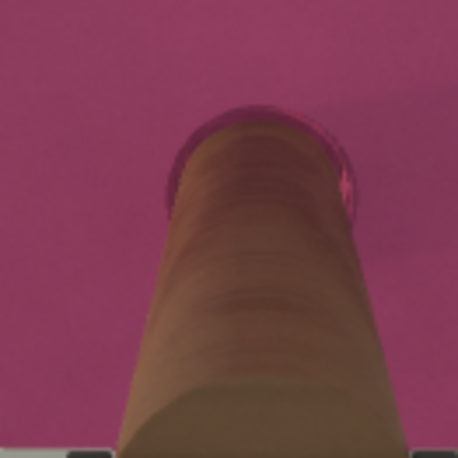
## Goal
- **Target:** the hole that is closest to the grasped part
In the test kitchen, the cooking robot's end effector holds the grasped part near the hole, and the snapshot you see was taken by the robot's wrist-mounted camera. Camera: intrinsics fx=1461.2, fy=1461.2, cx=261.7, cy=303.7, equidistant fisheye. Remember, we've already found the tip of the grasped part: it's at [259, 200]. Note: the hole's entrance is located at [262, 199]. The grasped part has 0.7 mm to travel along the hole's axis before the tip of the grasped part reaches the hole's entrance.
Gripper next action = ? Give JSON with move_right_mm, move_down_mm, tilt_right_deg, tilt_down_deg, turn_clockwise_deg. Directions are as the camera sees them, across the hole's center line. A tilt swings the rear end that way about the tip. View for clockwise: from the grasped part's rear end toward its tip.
{"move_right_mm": 0.4, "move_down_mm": 0.0, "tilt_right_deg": 0, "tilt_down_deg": 0, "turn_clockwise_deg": 0}
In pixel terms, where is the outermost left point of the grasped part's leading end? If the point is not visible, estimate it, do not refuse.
[177, 200]
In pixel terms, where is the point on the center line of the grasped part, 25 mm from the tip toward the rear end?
[259, 237]
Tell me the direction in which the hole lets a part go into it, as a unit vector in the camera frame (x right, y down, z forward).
[0.00, -0.29, 0.96]
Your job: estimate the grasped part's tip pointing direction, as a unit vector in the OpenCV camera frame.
[0.00, -0.29, 0.96]
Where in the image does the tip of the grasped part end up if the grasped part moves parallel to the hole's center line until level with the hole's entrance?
[259, 199]
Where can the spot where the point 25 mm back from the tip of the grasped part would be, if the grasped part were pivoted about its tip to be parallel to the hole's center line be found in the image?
[259, 237]
